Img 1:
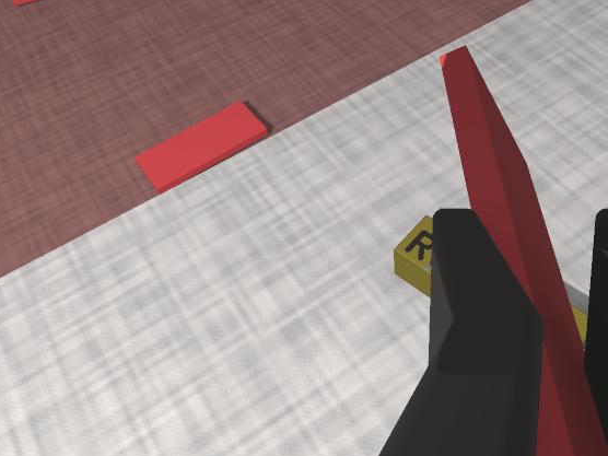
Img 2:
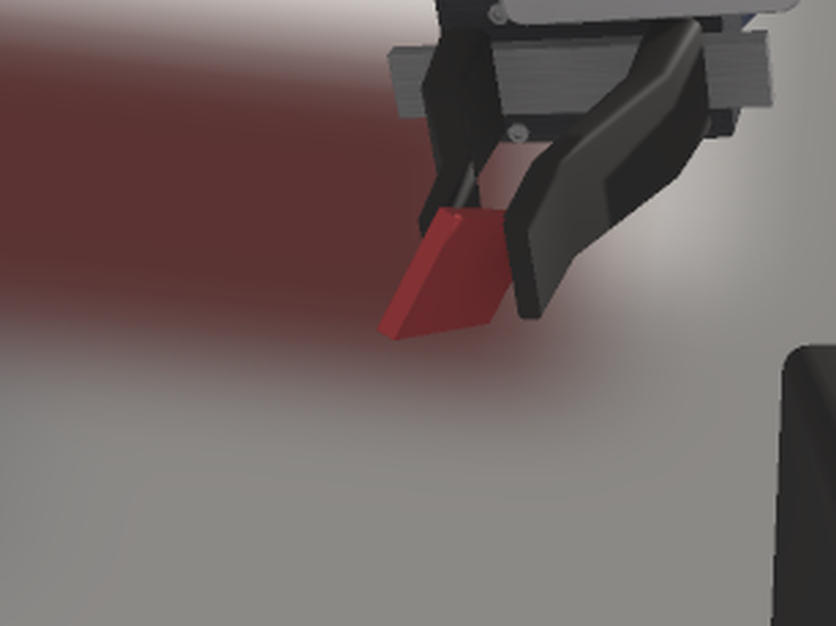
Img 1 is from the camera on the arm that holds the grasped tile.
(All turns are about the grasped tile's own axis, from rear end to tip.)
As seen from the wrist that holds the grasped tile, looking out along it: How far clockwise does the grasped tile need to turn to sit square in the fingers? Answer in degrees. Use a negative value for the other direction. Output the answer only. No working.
29

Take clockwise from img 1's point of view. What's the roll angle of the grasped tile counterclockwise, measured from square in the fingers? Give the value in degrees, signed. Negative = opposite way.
29

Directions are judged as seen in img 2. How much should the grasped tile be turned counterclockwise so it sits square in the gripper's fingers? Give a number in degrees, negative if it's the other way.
29
